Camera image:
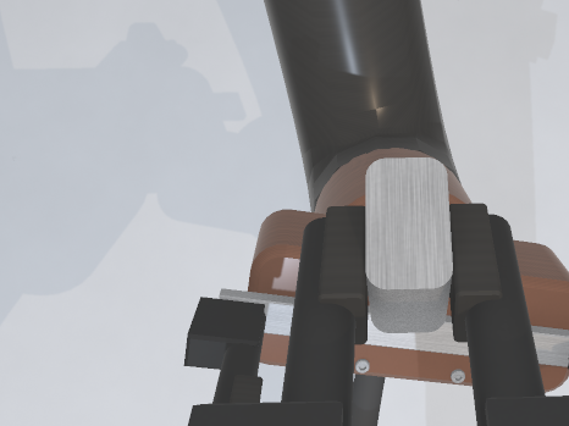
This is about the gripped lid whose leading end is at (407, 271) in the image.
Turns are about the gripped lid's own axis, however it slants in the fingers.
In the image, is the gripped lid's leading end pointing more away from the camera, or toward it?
away
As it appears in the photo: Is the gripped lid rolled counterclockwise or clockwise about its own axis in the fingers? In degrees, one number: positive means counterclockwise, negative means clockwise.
0
